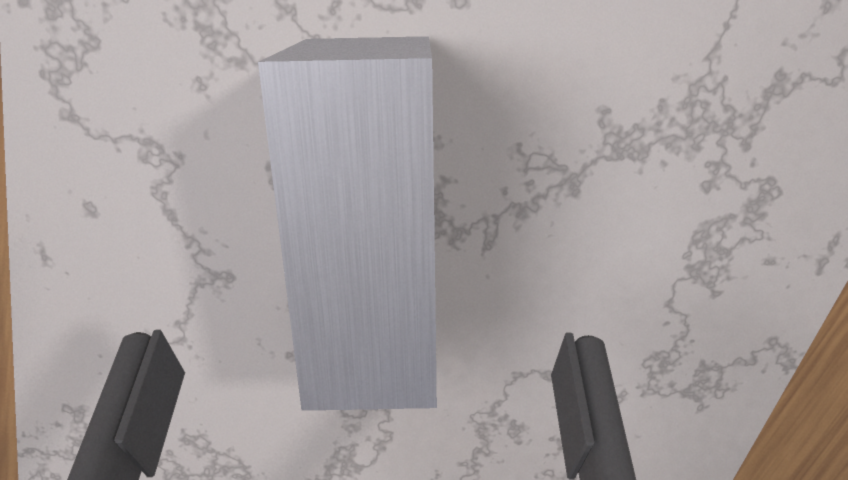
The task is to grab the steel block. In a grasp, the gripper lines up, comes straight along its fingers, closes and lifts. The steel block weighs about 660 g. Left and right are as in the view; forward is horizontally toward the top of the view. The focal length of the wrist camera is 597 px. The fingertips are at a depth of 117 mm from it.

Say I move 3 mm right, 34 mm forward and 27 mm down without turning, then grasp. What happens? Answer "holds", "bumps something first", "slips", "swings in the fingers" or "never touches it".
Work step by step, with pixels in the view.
Open fingertips: (208, 145) and (556, 149)
Their height above the table: 17 mm
Way in: clear.
The fingers overlap it by 33 mm from their tips.
Width at the pads: 27 mm
Once gripped, the pads press on it head-on.
Weight: about 660 g
Center of mass: (368, 214)
The pads can hold that.
Answer: holds
